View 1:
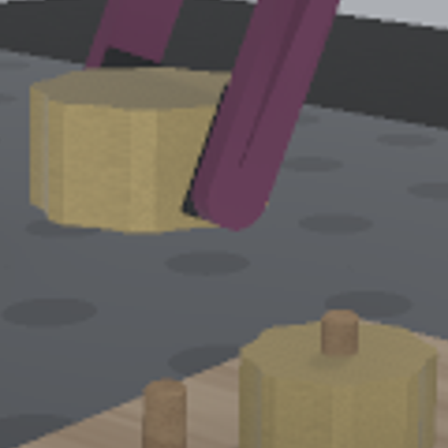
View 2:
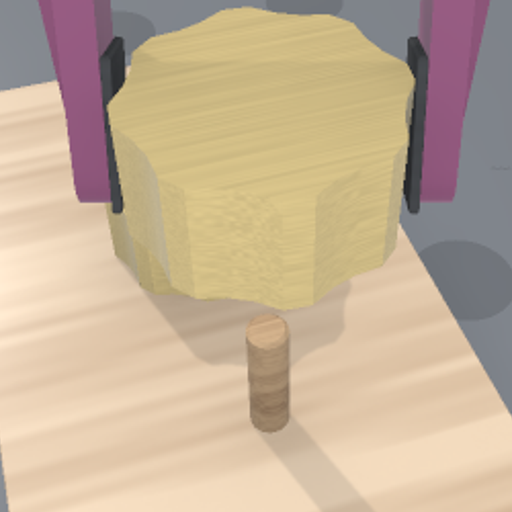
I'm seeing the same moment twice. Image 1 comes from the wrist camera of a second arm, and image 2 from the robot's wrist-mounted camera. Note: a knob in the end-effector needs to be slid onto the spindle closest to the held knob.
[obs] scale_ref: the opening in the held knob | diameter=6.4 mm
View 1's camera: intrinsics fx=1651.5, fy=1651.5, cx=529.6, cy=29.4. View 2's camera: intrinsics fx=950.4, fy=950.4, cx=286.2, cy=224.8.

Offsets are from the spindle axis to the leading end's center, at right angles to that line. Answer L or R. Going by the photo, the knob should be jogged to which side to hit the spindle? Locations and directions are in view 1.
R

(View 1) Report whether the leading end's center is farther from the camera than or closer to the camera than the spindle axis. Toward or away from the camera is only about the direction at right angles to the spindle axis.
closer

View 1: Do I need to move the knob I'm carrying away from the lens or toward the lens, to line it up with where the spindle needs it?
I need to move it away from the lens.

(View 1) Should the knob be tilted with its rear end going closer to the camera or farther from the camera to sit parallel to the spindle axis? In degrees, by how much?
0°
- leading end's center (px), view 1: (150, 202)
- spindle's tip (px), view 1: (165, 385)
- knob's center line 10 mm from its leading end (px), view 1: (151, 131)
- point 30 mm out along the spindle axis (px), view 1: (168, 178)
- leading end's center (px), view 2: (266, 204)
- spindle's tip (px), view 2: (267, 328)
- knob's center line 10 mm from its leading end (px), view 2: (264, 138)
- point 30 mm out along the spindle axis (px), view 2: (262, 168)
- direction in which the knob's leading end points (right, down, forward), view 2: [0.00, 0.70, 0.72]
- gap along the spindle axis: 27 mm
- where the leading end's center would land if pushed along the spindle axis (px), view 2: (269, 345)
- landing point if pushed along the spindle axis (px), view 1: (147, 390)
